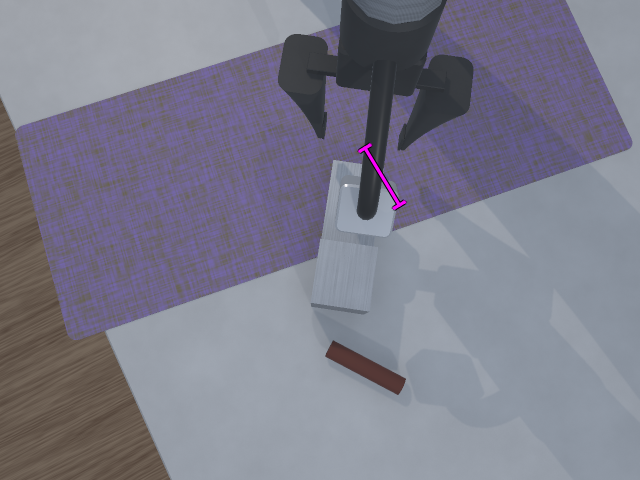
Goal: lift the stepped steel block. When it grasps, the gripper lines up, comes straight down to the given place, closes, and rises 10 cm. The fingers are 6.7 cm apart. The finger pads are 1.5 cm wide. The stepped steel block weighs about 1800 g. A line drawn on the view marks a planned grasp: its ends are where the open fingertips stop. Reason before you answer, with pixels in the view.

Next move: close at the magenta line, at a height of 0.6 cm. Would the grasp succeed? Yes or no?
Open fingertips: (365, 148) and (399, 205)
Way in: clear.
The fingers overlap it by 0.6 cm from their tips.
They meet a corner or a slope.
That's too steep for friction to hold.
Answer: No
